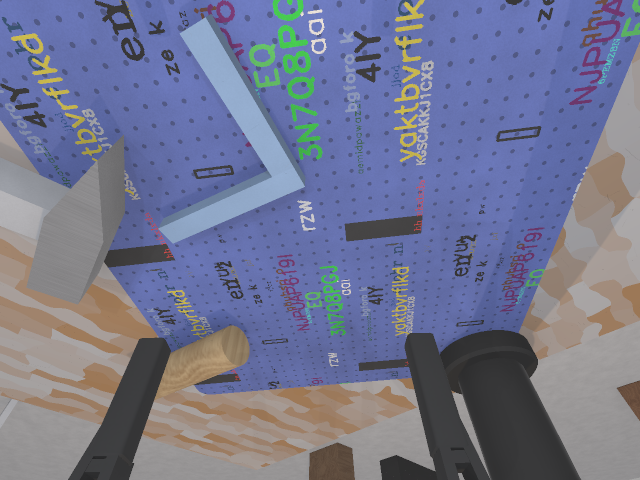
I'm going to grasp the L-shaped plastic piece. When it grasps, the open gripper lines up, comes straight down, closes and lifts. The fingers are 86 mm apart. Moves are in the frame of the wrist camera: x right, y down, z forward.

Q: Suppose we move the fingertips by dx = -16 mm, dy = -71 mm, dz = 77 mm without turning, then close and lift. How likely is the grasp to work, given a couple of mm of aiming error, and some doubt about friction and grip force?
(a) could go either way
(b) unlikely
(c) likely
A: a

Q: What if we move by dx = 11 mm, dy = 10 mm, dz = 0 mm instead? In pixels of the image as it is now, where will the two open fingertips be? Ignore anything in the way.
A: (199, 372) and (435, 367)

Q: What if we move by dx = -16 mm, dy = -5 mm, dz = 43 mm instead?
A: (175, 307) and (351, 304)

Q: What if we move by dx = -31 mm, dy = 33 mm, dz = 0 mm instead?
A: (83, 435) and (320, 430)

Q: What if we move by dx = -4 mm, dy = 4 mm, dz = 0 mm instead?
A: (157, 354) and (393, 350)
